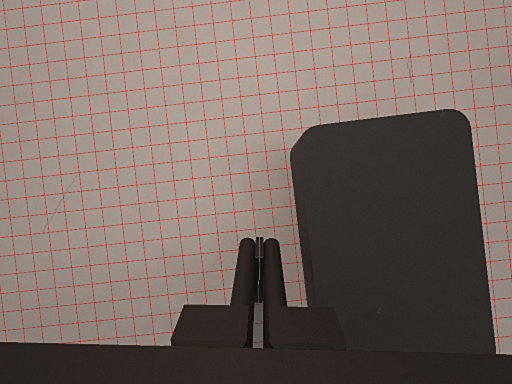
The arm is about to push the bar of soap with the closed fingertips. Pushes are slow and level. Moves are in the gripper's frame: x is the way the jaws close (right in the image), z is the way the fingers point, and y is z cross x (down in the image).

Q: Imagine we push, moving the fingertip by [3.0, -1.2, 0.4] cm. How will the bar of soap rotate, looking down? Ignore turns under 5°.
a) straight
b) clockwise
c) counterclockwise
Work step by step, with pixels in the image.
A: The push goes from [259, 258] to [335, 226].
In the image, it goes mostly right.
The center of mass is at [379, 241].
The push's line passes above the center of mass.
Pushing right, above the center of mass, turns it clockwise.
Answer: b
